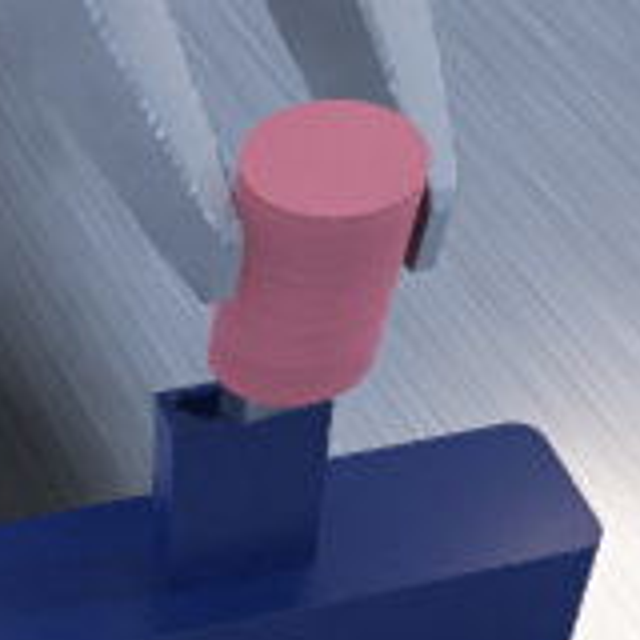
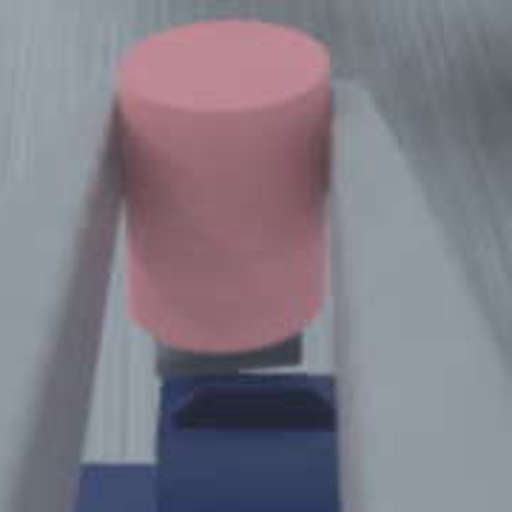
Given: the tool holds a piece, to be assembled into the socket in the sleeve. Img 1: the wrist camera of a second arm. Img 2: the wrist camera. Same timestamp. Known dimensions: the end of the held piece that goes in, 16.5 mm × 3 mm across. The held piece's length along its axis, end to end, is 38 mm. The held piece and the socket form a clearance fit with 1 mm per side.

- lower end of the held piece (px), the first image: [280, 404]
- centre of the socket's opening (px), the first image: [243, 397]
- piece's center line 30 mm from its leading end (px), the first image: [321, 217]
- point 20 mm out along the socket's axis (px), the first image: [252, 260]
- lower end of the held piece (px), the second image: [228, 363]
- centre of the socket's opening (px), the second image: [258, 406]
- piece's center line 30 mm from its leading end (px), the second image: [225, 132]
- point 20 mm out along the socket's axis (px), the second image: [262, 280]
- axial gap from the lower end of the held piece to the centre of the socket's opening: 1.3 mm
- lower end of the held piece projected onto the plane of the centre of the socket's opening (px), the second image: [228, 371]
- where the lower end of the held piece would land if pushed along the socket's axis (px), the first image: [279, 412]
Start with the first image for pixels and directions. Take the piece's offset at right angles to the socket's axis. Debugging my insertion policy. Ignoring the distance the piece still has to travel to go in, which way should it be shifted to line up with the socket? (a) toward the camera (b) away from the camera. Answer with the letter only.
b
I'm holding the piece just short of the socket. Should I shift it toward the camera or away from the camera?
I should shift it away from the camera.
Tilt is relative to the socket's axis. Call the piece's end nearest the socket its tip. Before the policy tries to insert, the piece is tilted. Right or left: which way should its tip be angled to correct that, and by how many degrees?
Right, 5 degrees
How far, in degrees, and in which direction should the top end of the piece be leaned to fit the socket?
5° to the left
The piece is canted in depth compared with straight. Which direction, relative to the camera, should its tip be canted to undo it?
Toward the camera
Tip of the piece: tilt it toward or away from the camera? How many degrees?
Toward, 9°
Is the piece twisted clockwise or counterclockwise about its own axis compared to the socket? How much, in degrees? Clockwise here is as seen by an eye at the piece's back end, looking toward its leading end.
counterclockwise, 7 degrees
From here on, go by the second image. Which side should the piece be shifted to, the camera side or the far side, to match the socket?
The camera side, 4.4 mm.
